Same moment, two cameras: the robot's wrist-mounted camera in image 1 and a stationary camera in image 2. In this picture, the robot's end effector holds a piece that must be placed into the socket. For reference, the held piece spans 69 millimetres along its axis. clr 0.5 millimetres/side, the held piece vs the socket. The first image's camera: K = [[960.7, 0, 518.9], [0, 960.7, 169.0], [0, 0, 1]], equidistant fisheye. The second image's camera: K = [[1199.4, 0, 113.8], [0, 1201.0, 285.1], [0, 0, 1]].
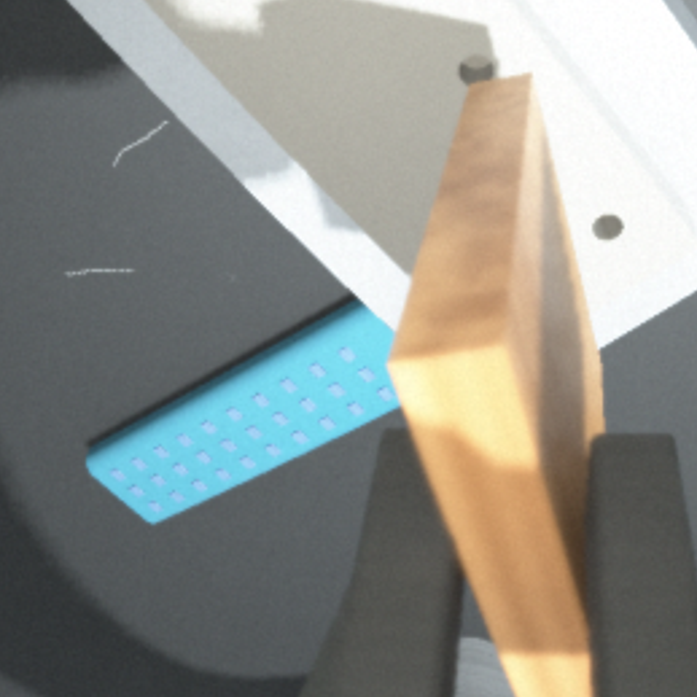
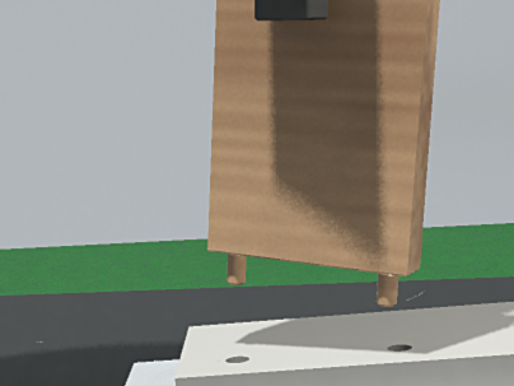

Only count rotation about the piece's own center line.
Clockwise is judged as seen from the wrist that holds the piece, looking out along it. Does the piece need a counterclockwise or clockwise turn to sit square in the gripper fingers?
clockwise
